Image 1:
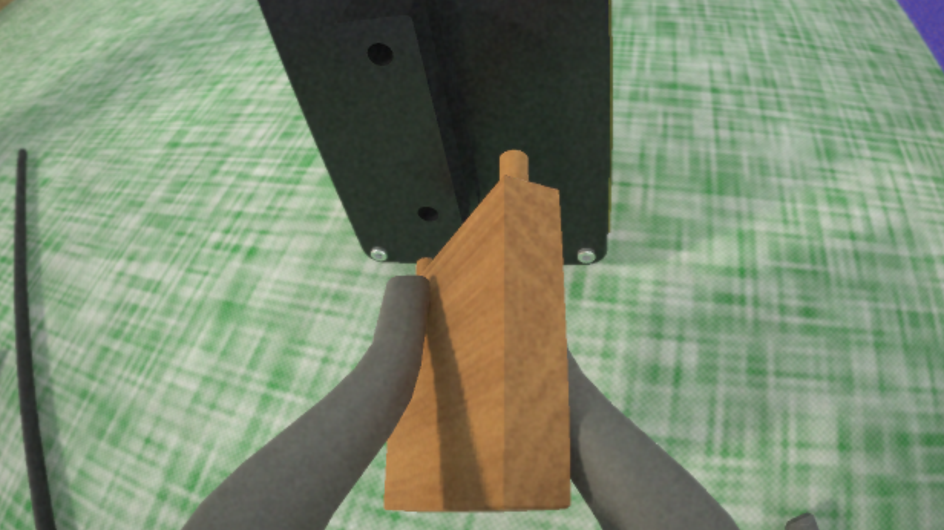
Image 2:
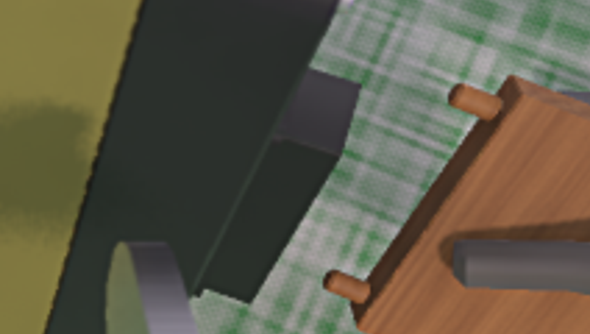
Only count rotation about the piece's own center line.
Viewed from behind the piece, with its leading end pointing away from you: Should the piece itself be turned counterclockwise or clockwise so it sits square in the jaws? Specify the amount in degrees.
22° counterclockwise
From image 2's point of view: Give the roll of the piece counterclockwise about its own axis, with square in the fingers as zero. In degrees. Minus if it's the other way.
22
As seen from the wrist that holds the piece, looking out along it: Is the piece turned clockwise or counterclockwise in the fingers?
Clockwise
